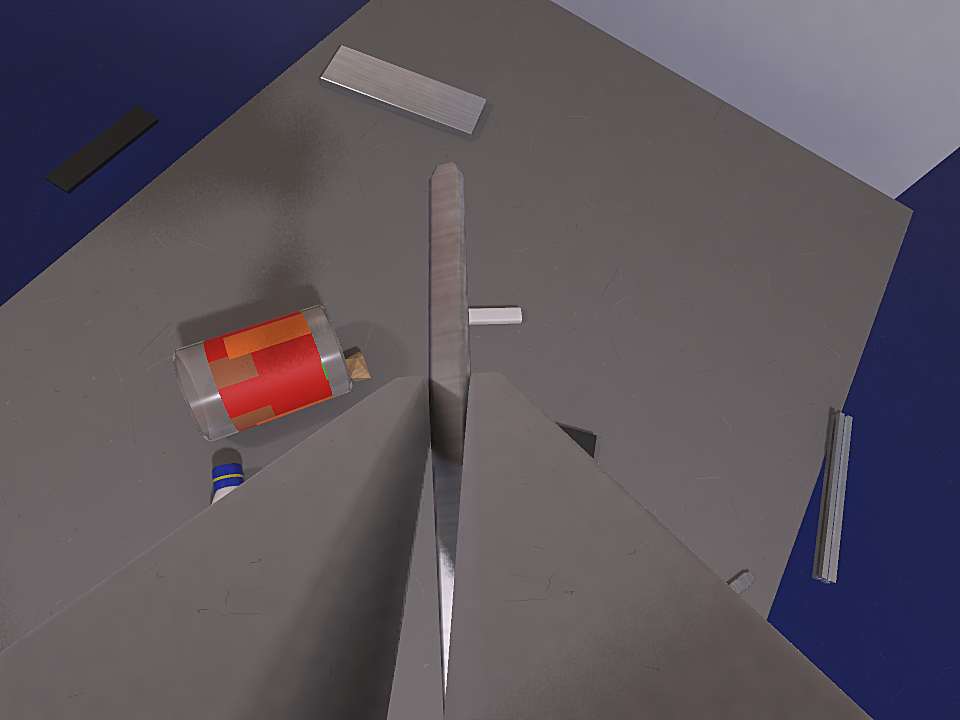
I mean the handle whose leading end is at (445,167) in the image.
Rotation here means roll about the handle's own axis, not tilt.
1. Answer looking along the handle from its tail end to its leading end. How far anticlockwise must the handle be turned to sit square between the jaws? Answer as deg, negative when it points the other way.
-16
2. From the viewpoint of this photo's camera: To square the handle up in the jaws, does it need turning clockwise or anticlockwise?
Clockwise
